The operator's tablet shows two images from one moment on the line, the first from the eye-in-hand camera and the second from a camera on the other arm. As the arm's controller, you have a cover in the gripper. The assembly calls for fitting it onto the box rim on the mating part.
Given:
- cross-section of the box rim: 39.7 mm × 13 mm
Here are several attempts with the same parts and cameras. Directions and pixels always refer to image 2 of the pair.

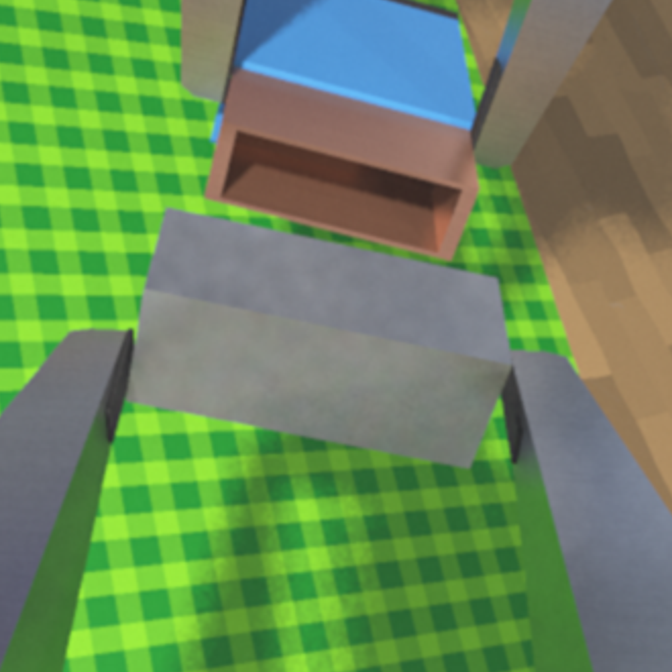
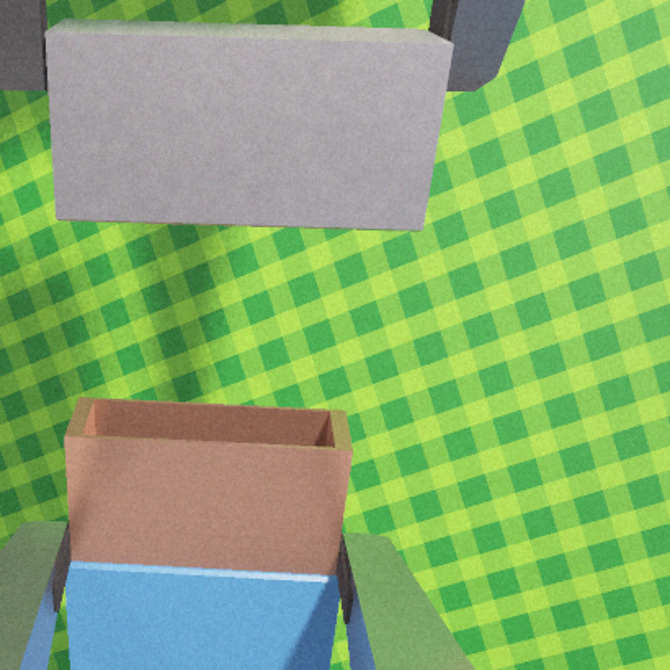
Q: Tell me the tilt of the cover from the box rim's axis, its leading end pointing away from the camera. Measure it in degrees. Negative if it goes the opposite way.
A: 0
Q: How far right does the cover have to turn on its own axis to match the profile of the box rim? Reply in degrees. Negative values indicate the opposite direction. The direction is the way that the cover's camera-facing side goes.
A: -2
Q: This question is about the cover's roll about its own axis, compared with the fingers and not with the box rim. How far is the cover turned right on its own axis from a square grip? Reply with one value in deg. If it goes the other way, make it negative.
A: -10

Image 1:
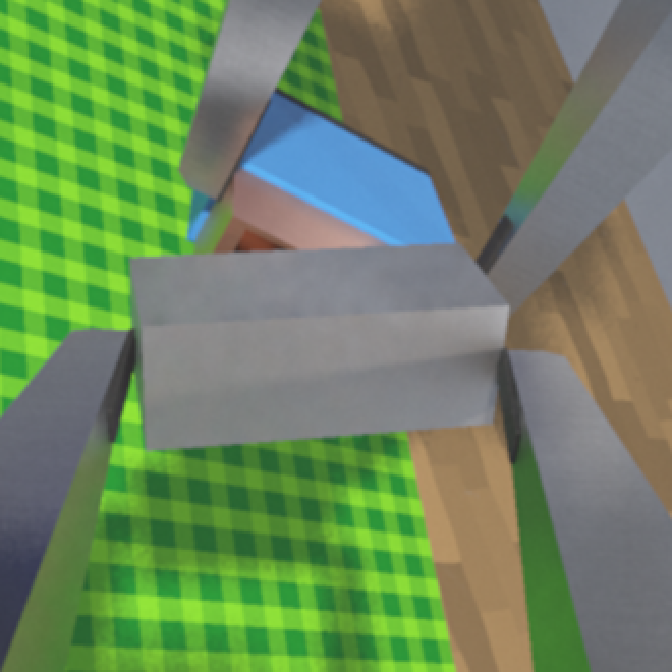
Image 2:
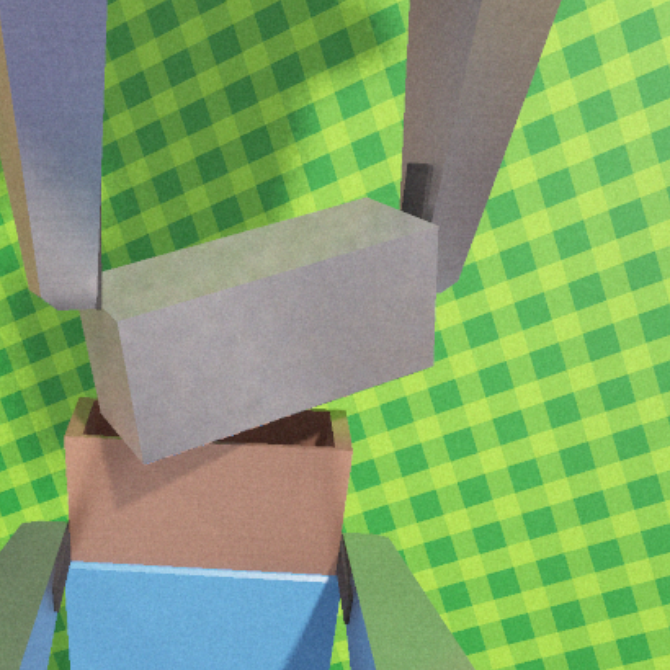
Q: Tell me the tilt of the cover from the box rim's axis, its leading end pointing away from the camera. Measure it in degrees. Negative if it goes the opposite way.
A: 3
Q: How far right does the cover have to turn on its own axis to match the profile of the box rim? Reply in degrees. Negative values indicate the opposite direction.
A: -27
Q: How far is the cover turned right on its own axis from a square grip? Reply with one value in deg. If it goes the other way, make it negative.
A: 0

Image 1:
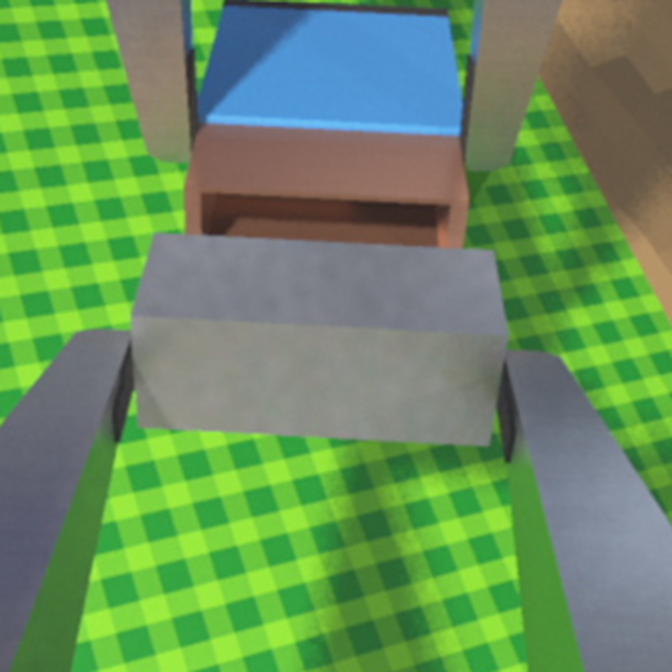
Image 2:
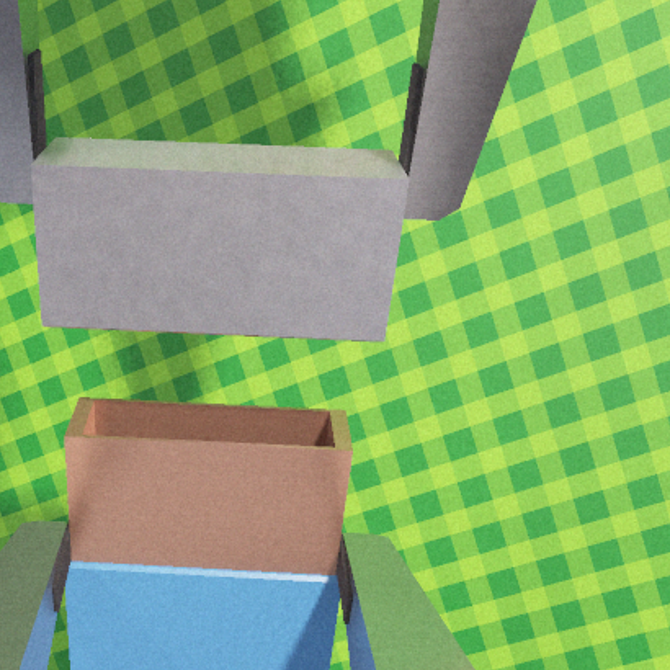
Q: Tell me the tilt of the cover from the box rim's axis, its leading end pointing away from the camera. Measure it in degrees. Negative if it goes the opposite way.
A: 0
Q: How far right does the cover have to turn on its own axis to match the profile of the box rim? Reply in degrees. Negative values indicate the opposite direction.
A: 0
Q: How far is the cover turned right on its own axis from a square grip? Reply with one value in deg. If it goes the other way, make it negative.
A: 0

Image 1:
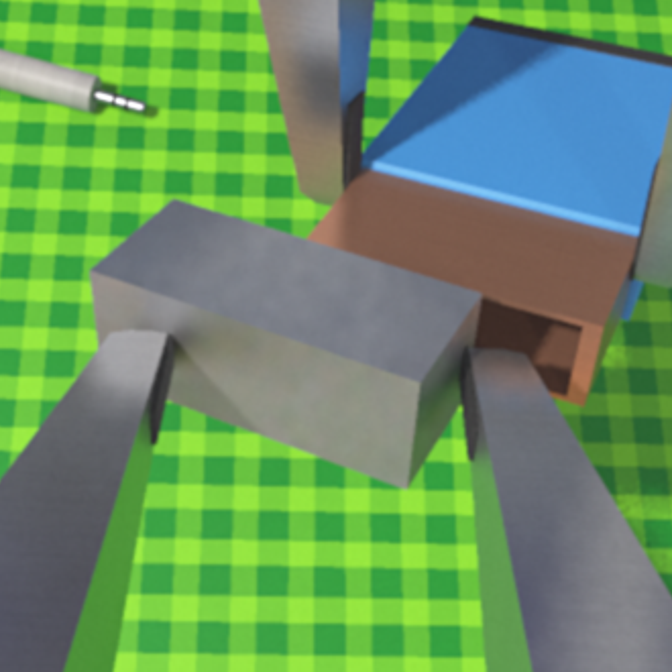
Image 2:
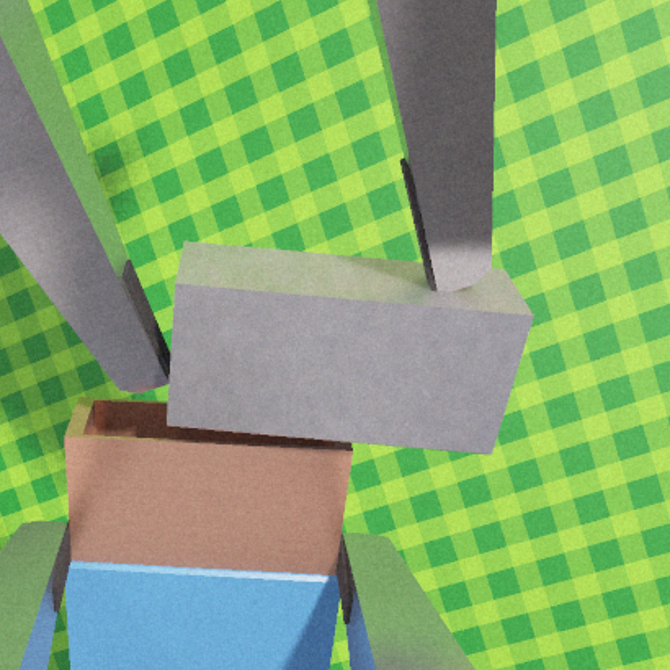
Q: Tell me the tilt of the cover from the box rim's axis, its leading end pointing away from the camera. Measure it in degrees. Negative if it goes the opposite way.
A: 1
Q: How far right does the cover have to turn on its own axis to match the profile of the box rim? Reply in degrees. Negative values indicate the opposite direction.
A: 0
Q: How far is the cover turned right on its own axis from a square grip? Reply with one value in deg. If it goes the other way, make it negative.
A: 0

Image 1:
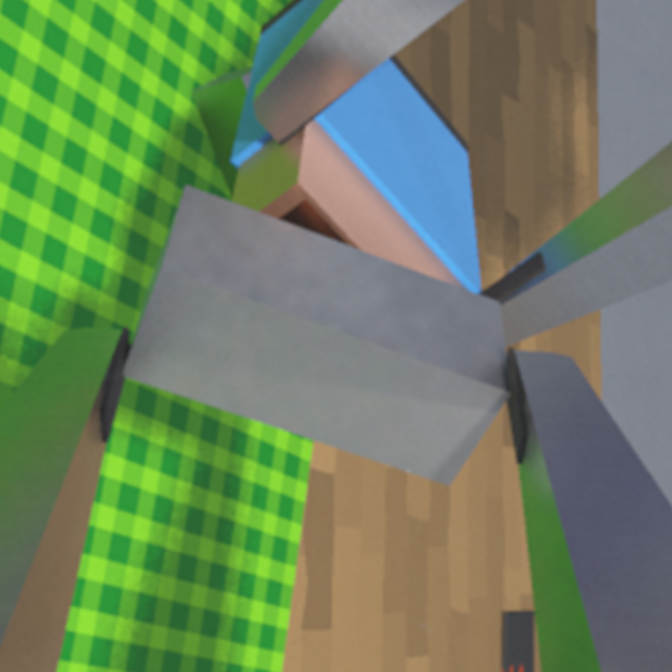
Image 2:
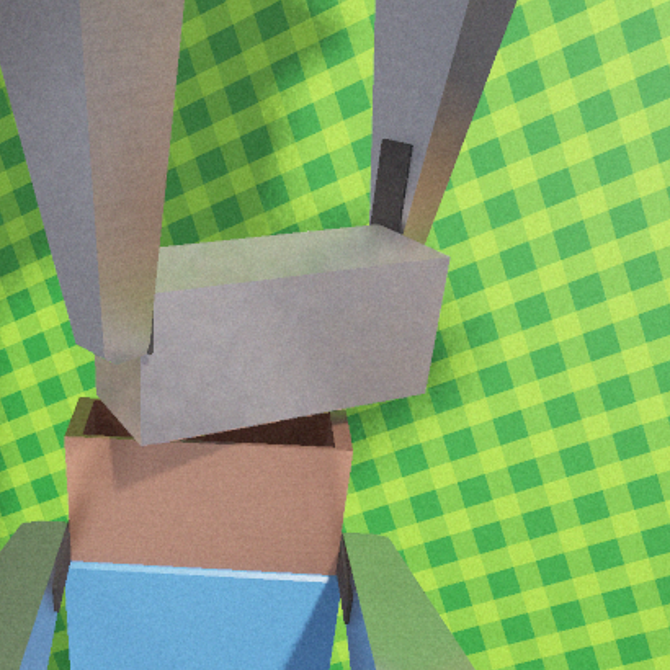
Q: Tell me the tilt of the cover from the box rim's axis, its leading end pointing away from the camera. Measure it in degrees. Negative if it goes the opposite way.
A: 0
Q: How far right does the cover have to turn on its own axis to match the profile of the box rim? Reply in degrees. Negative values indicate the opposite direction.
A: -28
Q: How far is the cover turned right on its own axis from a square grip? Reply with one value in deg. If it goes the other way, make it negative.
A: -19
